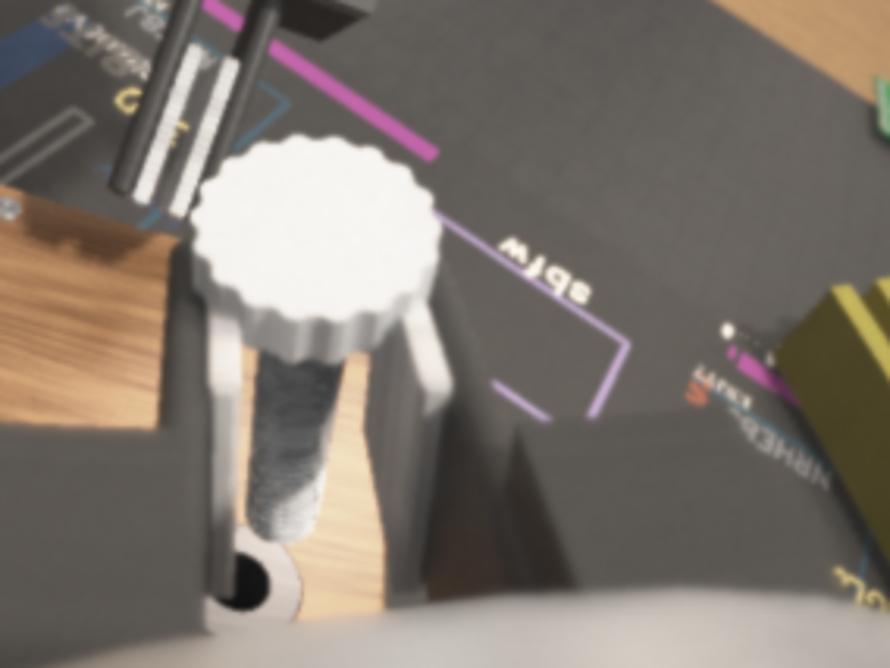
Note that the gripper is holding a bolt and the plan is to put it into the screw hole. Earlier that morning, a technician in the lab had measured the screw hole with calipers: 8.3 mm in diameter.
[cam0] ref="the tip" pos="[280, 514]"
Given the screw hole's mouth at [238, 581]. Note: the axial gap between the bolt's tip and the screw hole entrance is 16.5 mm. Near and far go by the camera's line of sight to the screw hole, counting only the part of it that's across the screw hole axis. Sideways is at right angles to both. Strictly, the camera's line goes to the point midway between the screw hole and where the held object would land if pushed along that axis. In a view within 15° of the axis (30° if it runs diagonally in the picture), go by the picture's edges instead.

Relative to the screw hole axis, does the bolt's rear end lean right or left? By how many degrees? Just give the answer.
Left, 13°
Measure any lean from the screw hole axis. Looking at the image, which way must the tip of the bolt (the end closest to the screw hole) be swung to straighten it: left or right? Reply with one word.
left
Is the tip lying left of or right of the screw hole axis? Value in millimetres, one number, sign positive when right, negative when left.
-0.9
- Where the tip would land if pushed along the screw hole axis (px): [233, 575]
